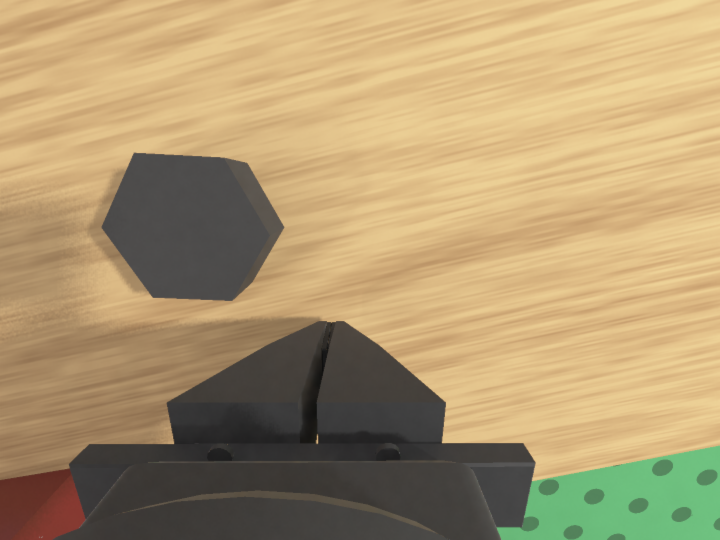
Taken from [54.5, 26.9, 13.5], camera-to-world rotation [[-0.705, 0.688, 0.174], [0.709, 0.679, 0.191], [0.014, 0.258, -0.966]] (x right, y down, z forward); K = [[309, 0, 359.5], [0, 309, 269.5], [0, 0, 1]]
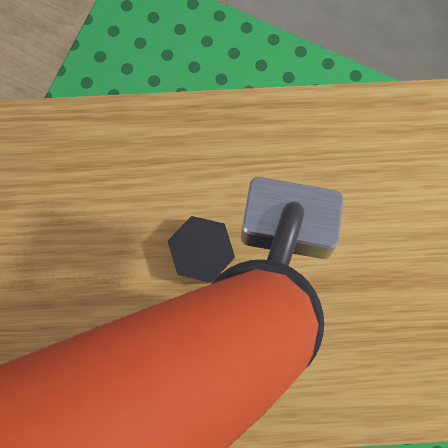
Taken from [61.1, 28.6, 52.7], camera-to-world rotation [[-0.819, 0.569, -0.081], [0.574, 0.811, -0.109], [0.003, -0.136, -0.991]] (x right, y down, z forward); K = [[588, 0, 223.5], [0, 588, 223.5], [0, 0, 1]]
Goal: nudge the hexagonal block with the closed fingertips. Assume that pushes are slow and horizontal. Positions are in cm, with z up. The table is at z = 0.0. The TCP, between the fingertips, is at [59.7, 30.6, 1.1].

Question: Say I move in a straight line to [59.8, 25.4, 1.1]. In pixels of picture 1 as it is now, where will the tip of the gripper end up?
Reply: [235, 255]

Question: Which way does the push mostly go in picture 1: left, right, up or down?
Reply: left

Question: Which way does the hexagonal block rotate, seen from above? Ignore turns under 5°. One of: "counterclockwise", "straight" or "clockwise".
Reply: straight

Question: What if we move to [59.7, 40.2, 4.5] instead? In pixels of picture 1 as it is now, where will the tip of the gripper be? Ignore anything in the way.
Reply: [503, 531]

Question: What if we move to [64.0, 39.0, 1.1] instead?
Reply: [391, 493]
